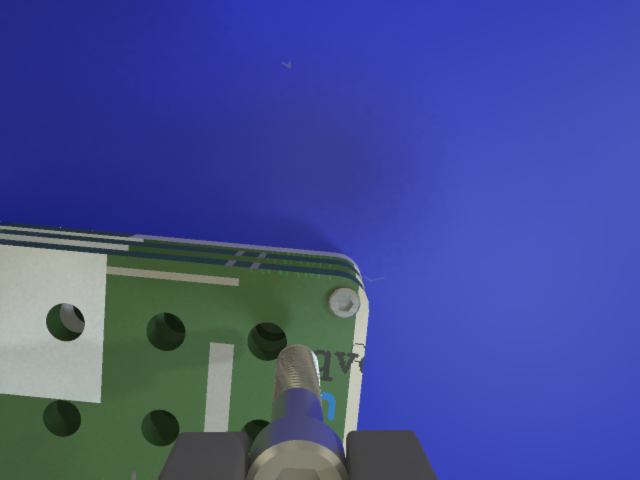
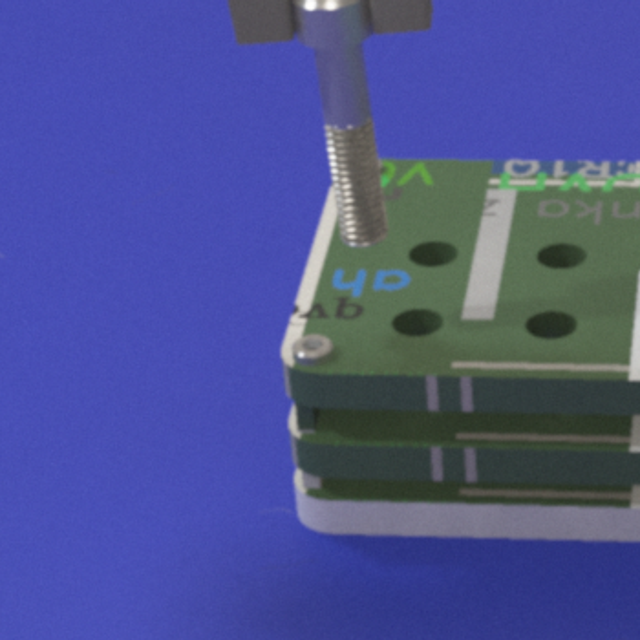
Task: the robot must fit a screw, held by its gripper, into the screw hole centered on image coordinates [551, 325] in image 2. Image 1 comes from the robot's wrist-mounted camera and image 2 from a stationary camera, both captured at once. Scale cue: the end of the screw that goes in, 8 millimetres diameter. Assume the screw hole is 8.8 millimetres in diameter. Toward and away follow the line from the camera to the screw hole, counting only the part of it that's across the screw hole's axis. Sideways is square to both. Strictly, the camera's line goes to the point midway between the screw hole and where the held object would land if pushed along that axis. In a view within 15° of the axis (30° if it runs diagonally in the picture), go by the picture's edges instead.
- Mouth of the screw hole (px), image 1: (165,331)
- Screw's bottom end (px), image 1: (297,363)
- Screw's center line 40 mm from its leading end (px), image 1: (297,474)
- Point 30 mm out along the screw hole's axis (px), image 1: (118,382)
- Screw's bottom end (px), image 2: (364,235)
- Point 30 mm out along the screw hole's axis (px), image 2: (546,166)
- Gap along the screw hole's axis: 17.9 mm
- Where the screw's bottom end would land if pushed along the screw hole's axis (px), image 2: (372,328)
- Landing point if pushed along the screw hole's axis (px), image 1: (301,335)

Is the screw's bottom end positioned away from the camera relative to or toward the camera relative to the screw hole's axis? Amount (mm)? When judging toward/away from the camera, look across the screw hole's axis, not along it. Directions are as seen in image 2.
Away, 2.0 mm

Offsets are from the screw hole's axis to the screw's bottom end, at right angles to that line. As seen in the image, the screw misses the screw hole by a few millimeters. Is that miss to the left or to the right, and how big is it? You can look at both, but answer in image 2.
To the left, 29.9 mm

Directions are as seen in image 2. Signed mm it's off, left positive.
29.9 mm

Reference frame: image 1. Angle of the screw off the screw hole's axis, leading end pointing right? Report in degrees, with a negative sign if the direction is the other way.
-3

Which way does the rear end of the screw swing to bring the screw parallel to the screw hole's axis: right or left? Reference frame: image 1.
Left
